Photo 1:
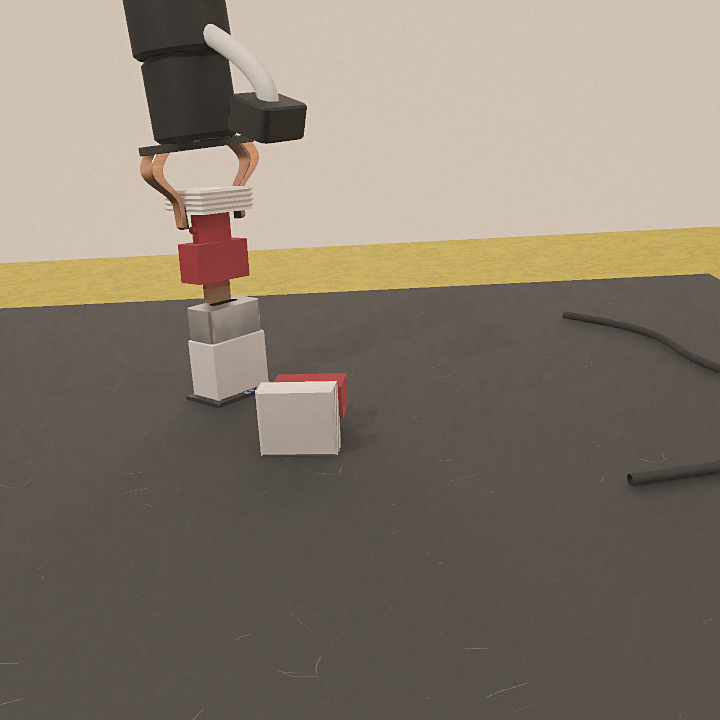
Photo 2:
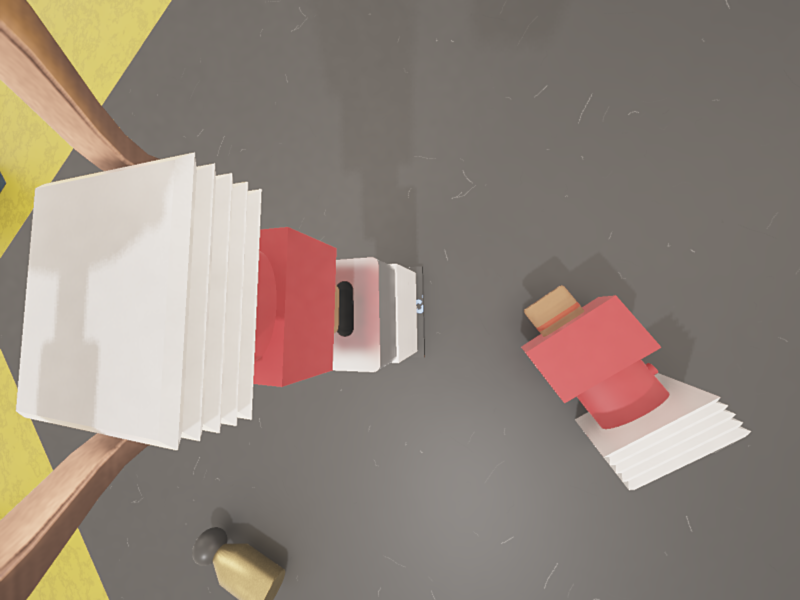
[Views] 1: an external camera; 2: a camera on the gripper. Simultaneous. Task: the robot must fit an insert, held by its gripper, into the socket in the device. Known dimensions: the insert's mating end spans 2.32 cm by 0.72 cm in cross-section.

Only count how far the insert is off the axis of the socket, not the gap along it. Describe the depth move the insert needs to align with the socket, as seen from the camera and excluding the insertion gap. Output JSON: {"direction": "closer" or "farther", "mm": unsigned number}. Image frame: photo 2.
{"direction": "closer", "mm": 6.0}
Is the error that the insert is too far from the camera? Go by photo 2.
Yes
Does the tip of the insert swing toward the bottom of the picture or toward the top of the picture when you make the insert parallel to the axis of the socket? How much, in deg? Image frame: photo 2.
up, 2°
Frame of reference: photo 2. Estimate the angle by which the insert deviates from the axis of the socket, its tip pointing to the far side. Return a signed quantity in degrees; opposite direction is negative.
-1
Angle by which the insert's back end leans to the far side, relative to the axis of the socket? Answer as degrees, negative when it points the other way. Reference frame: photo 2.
+1
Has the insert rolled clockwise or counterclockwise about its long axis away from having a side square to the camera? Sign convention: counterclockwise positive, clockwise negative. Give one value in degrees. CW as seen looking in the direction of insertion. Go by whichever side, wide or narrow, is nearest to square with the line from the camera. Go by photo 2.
+2
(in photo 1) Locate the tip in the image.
x=217, y=300
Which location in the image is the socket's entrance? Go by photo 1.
x=223, y=302
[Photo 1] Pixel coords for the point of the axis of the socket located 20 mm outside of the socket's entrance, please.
x=220, y=276
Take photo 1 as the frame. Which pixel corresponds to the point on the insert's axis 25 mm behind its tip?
x=215, y=267
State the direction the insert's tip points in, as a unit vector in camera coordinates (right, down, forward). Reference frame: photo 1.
[0.05, 0.97, 0.25]
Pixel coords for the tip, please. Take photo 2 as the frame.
x=331, y=309
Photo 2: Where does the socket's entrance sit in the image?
x=344, y=308
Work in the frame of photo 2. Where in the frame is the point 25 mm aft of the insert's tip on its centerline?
x=296, y=307
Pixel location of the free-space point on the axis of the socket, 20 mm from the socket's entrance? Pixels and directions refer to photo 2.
x=320, y=309
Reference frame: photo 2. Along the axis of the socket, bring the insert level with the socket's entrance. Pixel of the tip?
x=332, y=309
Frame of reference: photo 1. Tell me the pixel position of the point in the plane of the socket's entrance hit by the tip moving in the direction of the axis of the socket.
x=218, y=301
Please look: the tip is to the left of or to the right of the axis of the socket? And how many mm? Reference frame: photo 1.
left, 4.0 mm
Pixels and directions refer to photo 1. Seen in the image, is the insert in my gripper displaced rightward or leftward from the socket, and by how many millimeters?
Leftward, 4.0 mm
